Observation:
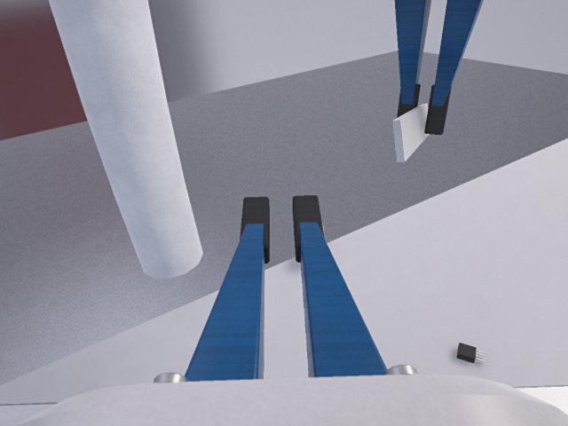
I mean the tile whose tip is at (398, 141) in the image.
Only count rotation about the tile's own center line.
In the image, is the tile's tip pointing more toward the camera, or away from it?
Toward
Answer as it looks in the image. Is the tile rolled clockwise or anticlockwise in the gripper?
Anticlockwise
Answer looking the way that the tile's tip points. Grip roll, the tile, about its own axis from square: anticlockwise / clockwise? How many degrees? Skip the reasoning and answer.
Clockwise, 13 degrees
